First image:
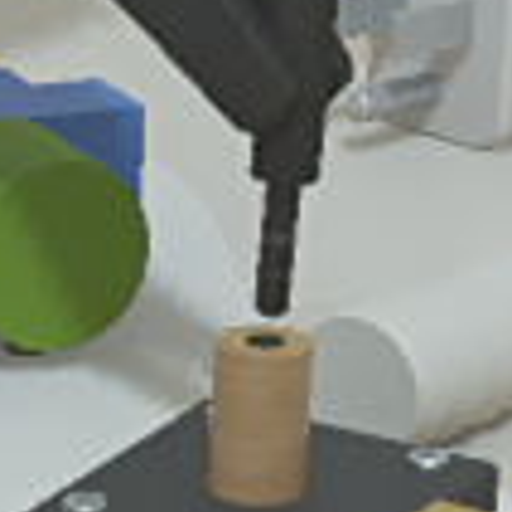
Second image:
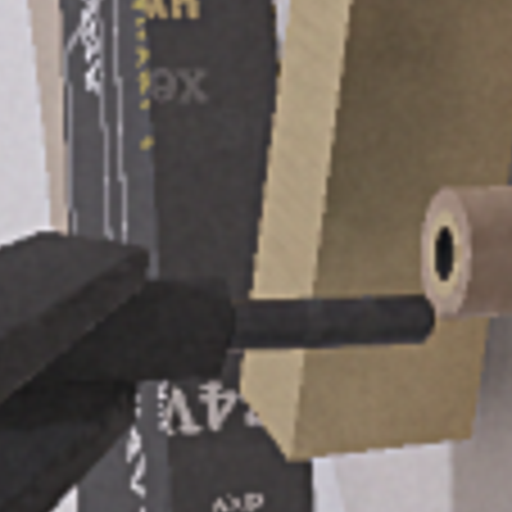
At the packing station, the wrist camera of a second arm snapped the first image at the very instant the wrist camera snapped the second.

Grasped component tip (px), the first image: (270, 313)
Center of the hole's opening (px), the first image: (264, 341)
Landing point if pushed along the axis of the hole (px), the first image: (269, 325)
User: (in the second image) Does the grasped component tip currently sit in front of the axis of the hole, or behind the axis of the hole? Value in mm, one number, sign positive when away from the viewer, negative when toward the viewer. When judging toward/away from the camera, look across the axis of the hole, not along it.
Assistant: -0.3
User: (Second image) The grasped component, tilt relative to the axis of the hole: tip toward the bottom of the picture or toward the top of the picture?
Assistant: Down
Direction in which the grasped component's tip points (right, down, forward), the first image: [-0.03, 0.88, 0.47]
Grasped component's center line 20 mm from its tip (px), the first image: (290, 114)
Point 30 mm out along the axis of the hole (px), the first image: (281, 29)
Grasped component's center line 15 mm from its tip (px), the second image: (202, 327)
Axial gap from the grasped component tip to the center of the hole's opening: 1.2 mm
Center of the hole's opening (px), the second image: (445, 253)
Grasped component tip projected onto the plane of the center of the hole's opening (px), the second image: (446, 317)
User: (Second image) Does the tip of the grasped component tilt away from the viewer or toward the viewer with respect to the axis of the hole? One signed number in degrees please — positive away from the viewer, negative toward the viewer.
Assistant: -3
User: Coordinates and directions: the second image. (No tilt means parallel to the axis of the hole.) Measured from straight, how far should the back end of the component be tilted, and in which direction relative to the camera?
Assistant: 3°, toward the camera
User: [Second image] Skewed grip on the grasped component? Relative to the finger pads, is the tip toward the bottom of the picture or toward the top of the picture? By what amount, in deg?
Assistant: 4° down
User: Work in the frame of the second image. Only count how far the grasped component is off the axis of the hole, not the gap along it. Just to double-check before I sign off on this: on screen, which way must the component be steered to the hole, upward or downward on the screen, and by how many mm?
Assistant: Upward, 4.5 mm
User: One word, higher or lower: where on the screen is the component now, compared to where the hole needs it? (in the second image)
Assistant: lower
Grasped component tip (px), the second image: (429, 318)
